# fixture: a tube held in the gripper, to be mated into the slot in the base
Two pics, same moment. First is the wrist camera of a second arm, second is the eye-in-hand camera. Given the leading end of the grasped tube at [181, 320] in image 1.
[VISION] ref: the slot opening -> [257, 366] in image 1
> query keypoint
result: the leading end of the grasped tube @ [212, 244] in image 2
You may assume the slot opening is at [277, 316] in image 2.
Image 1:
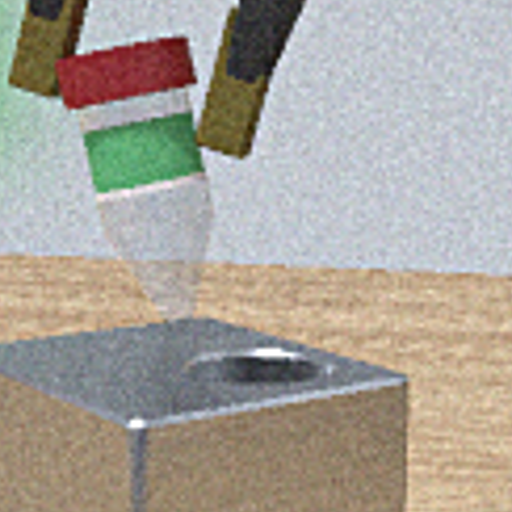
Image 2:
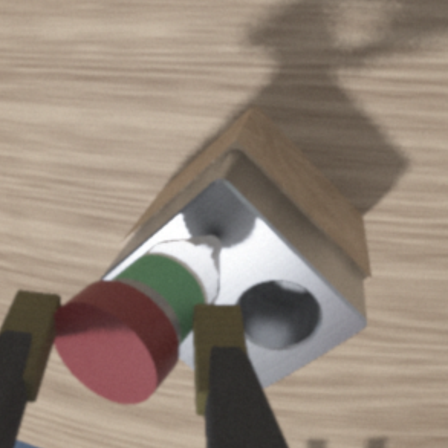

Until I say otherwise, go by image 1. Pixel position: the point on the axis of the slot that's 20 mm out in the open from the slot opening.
[258, 259]
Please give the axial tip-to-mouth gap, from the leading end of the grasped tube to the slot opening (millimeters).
3
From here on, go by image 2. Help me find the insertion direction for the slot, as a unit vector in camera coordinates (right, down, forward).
[0.26, -0.23, 0.94]
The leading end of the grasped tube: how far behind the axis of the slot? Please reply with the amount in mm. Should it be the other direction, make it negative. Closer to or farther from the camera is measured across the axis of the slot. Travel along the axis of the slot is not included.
-22
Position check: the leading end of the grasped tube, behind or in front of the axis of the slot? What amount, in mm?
22 mm in front
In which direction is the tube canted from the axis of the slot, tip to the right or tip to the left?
right
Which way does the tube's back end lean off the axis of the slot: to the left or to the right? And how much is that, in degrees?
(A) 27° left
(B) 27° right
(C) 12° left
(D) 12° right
C
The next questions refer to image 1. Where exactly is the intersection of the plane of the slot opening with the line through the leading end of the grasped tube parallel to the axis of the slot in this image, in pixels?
[181, 334]
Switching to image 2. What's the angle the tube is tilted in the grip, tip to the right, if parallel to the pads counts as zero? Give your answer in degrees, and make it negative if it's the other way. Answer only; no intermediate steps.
28
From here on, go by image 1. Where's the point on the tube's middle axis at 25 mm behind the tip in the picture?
[154, 199]
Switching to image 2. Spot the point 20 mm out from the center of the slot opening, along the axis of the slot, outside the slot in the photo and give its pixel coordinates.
[270, 358]
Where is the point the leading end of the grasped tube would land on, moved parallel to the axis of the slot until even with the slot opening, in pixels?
[214, 239]
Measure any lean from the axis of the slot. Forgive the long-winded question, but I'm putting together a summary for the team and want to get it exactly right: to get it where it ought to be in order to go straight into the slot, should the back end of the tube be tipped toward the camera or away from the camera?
Toward
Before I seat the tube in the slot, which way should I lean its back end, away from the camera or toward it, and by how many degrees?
Toward the camera, by 2 degrees.
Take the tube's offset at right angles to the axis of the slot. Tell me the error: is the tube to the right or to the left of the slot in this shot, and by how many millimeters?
To the left, 25 millimeters
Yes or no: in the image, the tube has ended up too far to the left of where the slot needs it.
Yes
